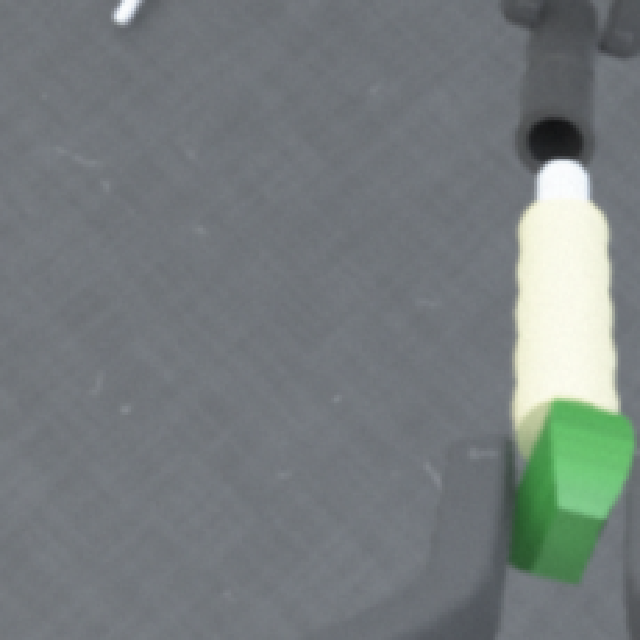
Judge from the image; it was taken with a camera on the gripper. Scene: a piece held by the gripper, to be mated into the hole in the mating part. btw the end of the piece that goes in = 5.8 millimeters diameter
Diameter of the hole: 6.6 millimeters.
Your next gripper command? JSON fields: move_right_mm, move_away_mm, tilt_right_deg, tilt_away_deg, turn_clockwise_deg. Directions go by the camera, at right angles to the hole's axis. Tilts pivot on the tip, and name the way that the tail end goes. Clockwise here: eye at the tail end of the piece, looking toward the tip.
{"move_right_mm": -1.3, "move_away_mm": -2.4, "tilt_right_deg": -2, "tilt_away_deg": 0, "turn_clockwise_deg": 0}
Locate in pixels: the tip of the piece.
x=562, y=182
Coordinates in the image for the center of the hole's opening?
x=554, y=143
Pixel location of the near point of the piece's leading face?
x=564, y=159
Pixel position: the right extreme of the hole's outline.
x=582, y=145
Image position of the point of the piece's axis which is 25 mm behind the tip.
x=564, y=297
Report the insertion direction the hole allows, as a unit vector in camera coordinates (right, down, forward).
[0.00, -0.58, 0.82]
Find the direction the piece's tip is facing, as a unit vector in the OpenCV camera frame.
[-0.04, -0.57, 0.82]
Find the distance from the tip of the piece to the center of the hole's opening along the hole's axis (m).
0.0048
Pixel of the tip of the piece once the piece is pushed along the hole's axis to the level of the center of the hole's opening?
x=564, y=162
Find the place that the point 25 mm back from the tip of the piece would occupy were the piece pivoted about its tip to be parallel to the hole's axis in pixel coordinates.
x=554, y=298
